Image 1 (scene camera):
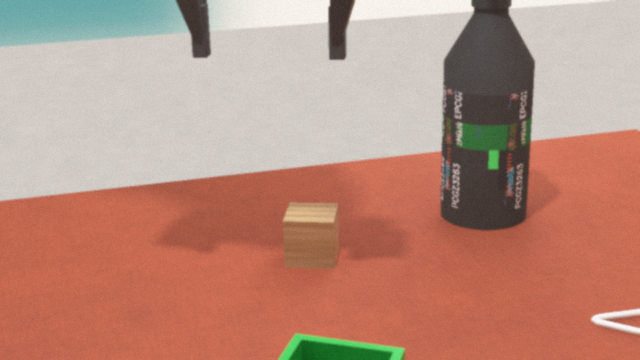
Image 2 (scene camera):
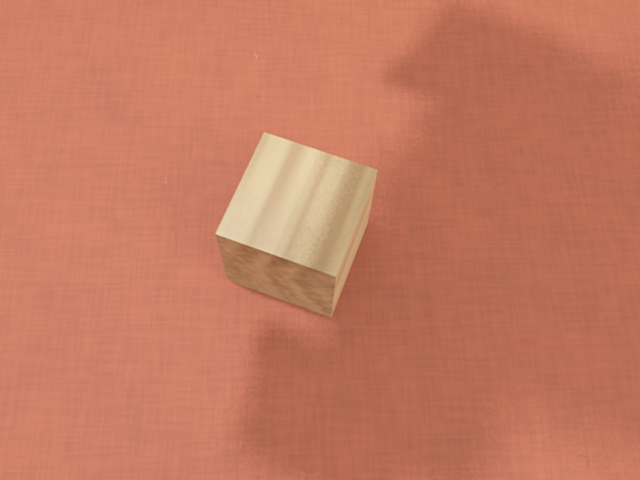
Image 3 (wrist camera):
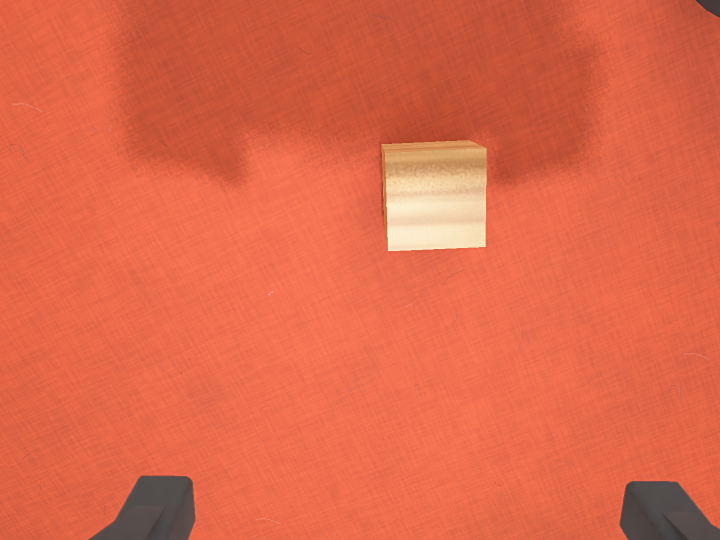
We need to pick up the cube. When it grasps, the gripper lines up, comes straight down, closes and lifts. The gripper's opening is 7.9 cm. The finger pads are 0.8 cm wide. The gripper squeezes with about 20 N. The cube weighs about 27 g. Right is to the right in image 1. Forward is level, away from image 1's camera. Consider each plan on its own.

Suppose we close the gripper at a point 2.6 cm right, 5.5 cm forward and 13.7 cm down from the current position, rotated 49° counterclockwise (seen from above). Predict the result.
It slips out as the fingers close.

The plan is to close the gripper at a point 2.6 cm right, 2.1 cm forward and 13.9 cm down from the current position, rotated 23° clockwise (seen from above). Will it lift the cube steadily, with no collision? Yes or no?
Yes

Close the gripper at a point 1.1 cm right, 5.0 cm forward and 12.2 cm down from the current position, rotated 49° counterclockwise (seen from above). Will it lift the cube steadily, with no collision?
No.
